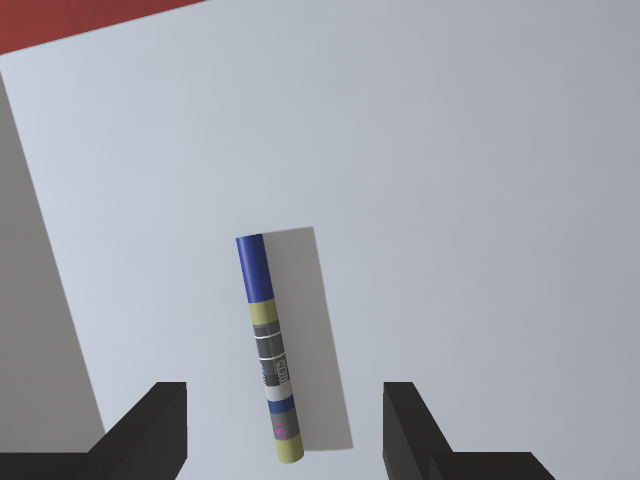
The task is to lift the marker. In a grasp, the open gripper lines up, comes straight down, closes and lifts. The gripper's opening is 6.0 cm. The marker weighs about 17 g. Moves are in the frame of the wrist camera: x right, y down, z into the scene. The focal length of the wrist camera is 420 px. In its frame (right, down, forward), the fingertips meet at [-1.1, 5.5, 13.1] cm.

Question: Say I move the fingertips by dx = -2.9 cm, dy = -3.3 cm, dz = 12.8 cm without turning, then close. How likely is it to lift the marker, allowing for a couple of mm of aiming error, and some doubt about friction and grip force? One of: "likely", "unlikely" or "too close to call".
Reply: likely

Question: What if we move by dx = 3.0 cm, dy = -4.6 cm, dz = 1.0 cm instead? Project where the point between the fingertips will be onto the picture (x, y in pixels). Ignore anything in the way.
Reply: [377, 267]

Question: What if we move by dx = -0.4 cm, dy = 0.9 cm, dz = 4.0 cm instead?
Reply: [284, 397]

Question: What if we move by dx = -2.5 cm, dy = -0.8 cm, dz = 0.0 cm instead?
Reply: [206, 390]
